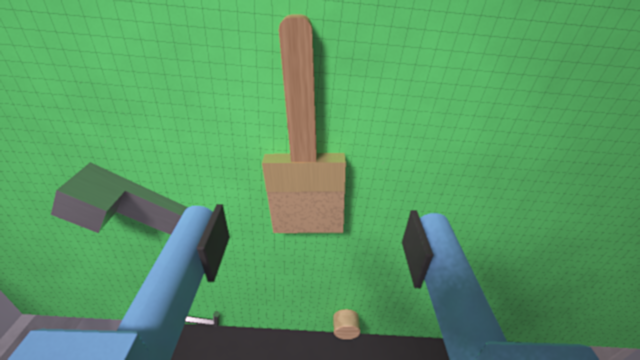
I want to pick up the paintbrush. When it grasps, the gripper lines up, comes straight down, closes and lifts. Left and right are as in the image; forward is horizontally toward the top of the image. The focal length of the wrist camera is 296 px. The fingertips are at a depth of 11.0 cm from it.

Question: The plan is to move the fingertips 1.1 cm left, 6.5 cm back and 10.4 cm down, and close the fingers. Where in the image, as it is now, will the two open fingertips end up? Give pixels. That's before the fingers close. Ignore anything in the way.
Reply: (263, 188) and (348, 191)

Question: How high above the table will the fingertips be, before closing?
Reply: 0.7 cm

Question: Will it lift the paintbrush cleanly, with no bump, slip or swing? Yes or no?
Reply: Yes
